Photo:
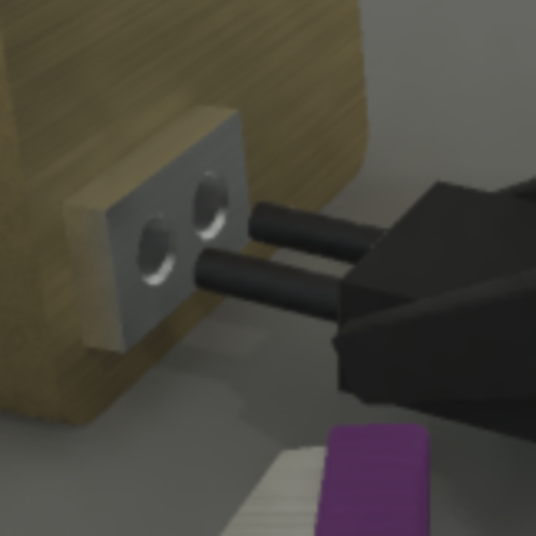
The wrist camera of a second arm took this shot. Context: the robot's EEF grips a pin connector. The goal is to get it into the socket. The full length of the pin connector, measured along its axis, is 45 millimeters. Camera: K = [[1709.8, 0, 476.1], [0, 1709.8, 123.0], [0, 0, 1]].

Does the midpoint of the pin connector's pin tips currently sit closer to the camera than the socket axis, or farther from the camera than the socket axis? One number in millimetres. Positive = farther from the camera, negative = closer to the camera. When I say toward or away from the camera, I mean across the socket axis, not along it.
-6.3

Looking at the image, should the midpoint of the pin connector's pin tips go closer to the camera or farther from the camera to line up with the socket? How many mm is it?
Farther, 6.3 mm

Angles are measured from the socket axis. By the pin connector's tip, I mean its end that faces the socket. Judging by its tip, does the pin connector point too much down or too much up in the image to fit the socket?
up

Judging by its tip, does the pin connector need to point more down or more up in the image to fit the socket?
down
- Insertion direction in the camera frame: [-0.93, -0.11, 0.35]
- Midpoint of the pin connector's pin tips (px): (231, 243)
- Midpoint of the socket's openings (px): (185, 225)
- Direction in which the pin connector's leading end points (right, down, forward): [-0.93, -0.19, 0.32]

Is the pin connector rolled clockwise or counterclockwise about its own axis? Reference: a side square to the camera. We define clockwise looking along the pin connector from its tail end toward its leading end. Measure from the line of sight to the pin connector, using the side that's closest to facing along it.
Counterclockwise
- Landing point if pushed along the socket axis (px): (155, 232)
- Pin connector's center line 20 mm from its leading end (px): (395, 282)
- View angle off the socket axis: 60 degrees

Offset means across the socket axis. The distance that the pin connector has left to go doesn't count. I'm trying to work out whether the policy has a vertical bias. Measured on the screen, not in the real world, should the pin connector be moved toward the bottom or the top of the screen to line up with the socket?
Top
